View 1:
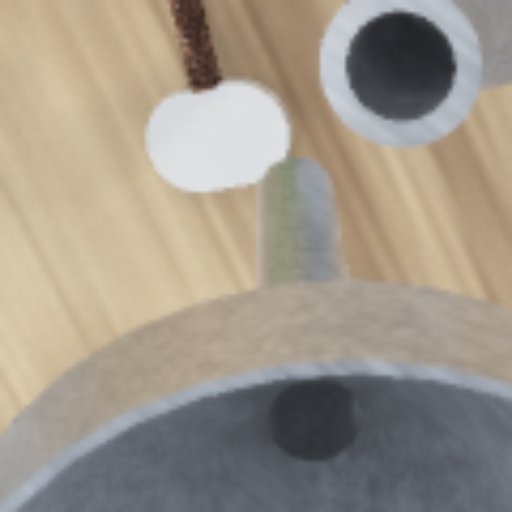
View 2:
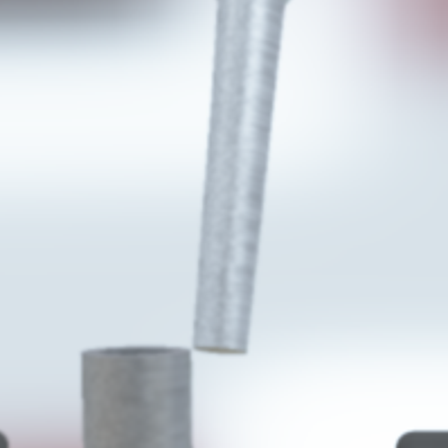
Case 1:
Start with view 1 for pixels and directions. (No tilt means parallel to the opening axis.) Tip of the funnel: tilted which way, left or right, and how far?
13° to the left
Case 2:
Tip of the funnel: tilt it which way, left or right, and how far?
13° to the right
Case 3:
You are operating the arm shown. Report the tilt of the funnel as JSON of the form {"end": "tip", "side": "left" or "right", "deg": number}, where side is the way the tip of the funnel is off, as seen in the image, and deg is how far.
{"end": "tip", "side": "left", "deg": 13}
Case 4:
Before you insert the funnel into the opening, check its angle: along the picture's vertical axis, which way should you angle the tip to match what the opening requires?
Down
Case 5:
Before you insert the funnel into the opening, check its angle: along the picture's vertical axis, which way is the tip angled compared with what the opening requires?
Up
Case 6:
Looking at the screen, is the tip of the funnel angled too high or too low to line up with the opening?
Too high
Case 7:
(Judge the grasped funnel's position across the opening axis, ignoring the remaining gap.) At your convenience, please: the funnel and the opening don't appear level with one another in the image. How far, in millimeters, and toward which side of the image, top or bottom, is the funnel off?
Toward the bottom, 11.6 mm
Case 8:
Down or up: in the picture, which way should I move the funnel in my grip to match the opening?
up
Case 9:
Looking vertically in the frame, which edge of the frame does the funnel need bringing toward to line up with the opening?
The top edge
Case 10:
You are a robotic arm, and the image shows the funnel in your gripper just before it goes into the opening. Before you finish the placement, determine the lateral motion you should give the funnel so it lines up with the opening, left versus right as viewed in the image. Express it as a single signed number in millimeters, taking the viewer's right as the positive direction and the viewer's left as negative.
+8.8 mm
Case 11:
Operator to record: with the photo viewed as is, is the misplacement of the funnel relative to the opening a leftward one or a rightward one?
Leftward
